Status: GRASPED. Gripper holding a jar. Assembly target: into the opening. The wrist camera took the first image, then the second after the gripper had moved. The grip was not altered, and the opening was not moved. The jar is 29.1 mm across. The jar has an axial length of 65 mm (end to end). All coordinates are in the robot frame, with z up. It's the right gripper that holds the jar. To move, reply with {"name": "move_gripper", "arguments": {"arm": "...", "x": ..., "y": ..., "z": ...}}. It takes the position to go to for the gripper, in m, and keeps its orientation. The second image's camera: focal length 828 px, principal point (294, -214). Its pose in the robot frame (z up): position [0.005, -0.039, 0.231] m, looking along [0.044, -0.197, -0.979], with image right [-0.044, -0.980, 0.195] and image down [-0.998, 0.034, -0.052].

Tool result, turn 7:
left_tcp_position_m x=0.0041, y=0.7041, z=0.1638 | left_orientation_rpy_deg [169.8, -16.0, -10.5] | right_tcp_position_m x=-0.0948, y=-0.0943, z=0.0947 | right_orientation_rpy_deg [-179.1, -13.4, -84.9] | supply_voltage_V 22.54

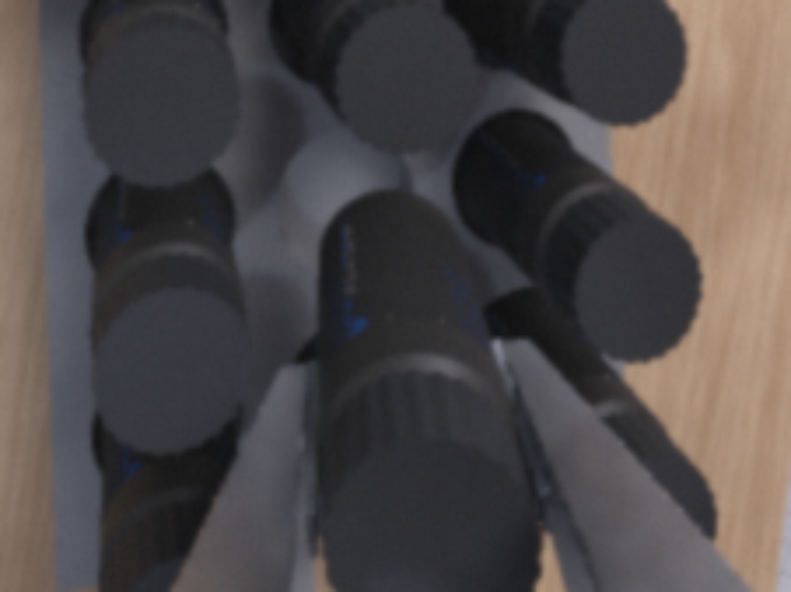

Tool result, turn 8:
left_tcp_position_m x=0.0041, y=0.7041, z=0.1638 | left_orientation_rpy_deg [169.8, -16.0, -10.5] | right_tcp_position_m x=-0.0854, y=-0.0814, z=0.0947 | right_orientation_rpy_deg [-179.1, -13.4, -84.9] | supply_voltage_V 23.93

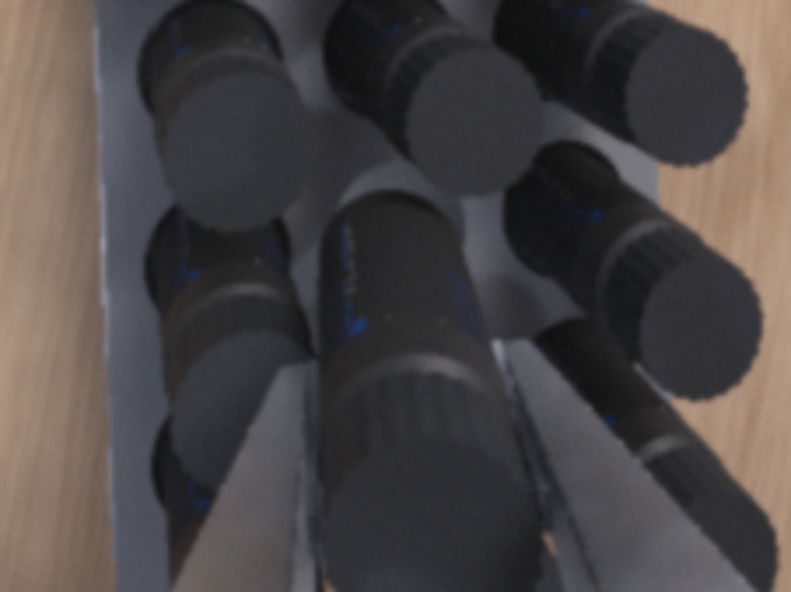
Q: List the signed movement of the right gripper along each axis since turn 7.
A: x=0.0094, y=0.0129, z=0.0000

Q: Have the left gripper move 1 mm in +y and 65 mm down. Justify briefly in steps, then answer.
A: Now at x=0.0041, y=0.7041, z=0.1638
Move by x=0.0000, y=0.0010, z=-0.0650
x: 0.0041 + 0.0000 = 0.0041
y: 0.7041 + 0.0010 = 0.7051
z: 0.1638 - 0.0650 = 0.0988
So: {"name": "move_gripper", "arguments": {"arm": "left", "x": 0.0041, "y": 0.7051, "z": 0.0988}}
